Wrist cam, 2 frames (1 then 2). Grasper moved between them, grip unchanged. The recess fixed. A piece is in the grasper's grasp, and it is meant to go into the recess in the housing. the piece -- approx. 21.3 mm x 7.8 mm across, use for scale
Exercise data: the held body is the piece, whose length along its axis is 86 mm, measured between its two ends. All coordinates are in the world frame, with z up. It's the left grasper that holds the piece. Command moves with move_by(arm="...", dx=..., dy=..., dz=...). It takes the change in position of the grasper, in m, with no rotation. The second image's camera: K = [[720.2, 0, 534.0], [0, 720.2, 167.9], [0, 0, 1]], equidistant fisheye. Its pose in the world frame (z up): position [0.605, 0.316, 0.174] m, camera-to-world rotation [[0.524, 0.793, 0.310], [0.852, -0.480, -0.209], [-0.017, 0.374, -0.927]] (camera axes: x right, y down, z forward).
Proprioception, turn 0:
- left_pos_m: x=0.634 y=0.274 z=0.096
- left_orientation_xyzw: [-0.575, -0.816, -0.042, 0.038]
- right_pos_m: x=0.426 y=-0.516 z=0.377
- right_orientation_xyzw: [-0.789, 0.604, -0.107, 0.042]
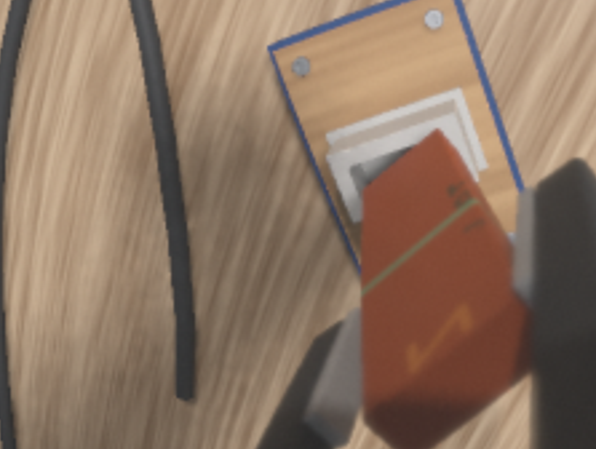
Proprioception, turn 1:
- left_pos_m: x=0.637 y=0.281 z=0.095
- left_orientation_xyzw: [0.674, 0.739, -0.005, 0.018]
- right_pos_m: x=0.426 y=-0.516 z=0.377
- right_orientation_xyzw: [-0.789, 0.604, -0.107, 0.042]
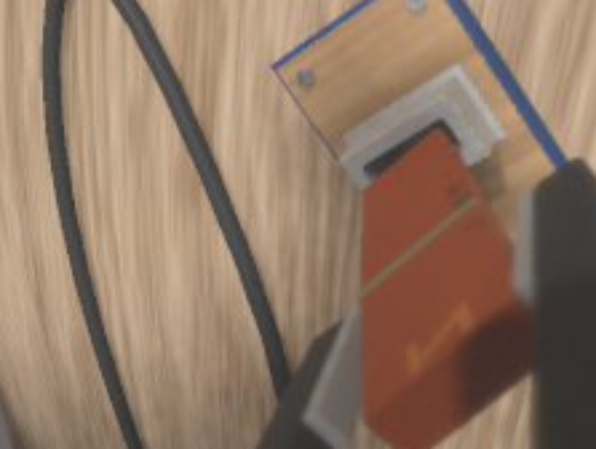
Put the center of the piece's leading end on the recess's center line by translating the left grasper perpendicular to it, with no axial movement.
move_by(arm="left", dx=-0.001, dy=0.000, dz=0.000)

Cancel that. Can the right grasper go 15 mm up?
move_by(arm="right", dx=0.000, dy=0.000, dz=0.015)

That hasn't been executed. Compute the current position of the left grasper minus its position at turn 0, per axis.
x=0.003 y=0.007 z=-0.001
